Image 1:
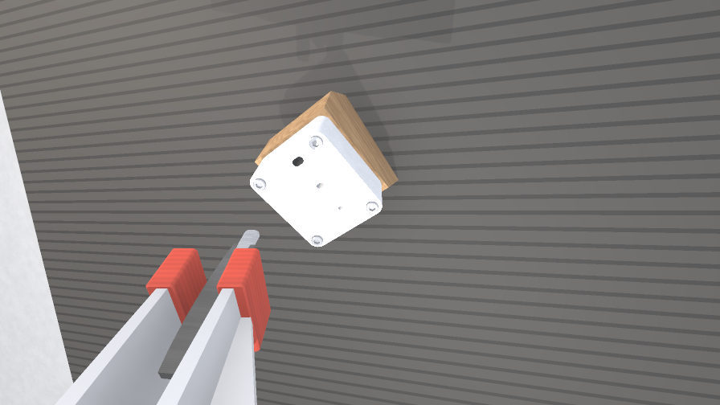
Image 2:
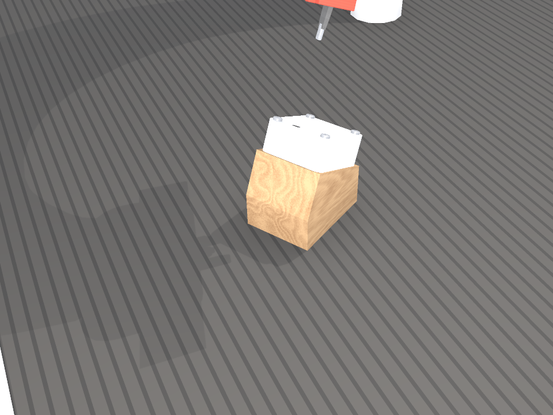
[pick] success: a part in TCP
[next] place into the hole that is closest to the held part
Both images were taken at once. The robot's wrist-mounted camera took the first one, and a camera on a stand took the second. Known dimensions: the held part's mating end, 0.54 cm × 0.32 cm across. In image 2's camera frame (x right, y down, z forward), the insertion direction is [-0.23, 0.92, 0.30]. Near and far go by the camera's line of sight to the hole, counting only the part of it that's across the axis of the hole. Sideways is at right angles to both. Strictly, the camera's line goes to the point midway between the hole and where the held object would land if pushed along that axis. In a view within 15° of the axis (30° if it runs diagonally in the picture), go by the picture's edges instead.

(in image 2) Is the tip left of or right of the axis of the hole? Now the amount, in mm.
0.4 mm right

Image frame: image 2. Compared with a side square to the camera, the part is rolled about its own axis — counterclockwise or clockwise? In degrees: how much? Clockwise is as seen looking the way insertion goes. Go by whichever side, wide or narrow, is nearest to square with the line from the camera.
Can't tell exactly from this view: somewhere between 11.0° clockwise and 47.0° counterclockwise. I'd look again from closer, or from another side.

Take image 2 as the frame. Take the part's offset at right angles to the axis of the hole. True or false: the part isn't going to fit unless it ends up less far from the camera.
False

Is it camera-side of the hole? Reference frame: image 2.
Yes.

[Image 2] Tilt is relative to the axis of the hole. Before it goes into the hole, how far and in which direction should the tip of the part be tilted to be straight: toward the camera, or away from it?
2.0° toward the camera

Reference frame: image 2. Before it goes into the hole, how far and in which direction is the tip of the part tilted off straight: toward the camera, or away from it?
2.0° away from the camera

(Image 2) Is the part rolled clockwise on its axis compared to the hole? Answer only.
Yes
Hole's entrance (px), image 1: [297, 161]
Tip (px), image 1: [252, 232]
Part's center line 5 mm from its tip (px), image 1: [247, 242]
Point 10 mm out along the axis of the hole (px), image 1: [294, 170]
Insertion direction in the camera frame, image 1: [0.04, -0.54, 0.84]
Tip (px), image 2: [318, 39]
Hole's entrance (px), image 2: [296, 126]
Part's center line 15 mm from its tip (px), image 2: [324, 17]
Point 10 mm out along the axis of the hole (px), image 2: [299, 112]
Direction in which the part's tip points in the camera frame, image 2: [-0.27, 0.90, 0.34]
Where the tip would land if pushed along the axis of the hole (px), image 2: [296, 127]
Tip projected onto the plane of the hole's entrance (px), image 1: [289, 158]
